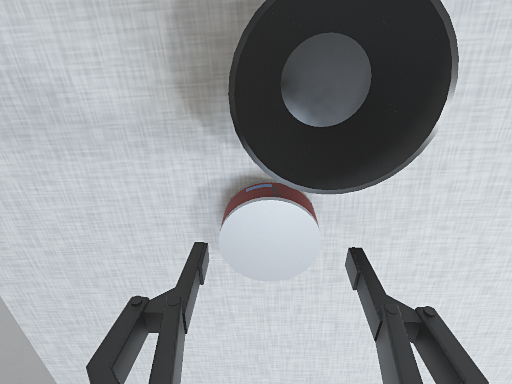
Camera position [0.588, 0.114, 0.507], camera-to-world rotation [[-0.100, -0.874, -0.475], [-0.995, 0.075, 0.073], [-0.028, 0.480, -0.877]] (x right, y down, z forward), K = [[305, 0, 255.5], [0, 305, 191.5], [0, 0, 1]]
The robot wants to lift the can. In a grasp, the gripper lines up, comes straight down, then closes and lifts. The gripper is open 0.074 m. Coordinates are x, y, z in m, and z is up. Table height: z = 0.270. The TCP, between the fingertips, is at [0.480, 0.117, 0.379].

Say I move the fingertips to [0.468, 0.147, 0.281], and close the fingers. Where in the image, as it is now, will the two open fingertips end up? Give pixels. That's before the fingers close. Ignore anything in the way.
[195, 188] and [282, 191]

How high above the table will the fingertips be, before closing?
0.011 m

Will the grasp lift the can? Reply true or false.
false
